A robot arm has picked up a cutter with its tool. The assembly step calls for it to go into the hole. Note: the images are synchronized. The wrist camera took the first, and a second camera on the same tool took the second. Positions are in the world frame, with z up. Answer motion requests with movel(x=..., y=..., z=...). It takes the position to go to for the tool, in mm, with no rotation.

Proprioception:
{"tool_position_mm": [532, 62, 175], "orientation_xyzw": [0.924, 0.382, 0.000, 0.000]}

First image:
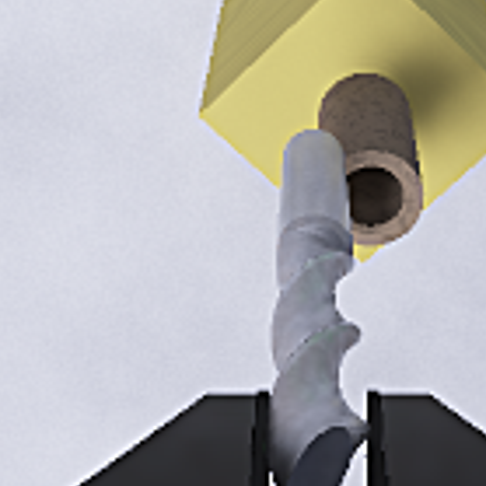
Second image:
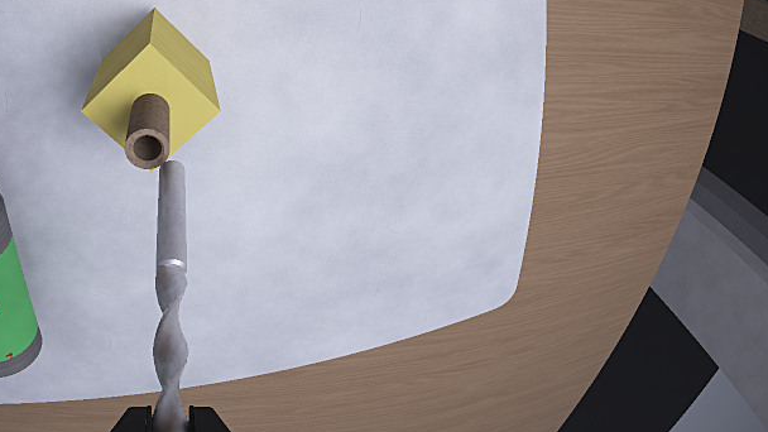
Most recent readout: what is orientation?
[0.924, 0.382, 0.000, 0.000]
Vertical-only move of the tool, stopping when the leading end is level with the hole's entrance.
movel(x=532, y=62, z=174)
